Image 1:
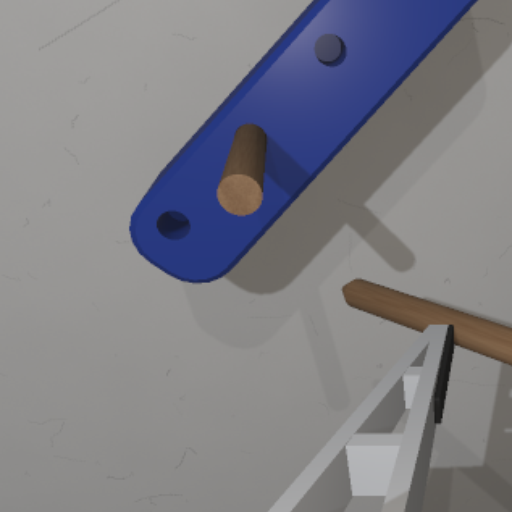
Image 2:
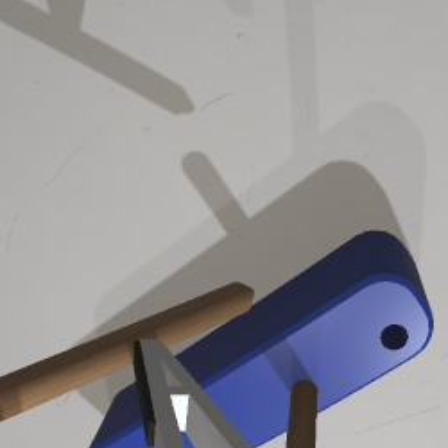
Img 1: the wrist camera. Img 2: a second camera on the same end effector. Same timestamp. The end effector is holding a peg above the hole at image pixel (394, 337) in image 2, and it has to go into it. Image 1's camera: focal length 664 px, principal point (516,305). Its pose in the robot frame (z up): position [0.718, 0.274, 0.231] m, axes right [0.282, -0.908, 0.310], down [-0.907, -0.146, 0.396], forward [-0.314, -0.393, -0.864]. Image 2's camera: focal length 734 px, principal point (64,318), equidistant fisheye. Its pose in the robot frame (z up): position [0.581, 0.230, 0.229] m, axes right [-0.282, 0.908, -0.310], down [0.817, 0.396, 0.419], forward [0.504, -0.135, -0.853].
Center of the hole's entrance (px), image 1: (173,225)
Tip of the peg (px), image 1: (345,288)
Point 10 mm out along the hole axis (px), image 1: (168,236)
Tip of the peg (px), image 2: (251,292)
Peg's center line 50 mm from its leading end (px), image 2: (98,357)
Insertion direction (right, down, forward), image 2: [0.31, -0.42, 0.85]
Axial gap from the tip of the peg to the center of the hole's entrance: 19.7 mm
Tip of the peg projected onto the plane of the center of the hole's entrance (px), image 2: (256,264)
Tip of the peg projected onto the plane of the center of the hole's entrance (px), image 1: (339,264)

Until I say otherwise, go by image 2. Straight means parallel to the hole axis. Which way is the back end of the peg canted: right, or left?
It's canted left.

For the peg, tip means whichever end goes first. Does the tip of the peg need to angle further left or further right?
Further left

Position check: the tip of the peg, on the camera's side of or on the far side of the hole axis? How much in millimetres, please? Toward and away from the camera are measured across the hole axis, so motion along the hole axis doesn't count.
Camera's side, 23.0 mm

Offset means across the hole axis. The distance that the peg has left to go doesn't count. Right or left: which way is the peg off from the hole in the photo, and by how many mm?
Left, 38.2 mm

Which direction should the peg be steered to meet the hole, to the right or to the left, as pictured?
It should be steered to the right.

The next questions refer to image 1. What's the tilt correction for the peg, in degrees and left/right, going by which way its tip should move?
33° right

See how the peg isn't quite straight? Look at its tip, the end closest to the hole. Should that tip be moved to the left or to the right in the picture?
Right
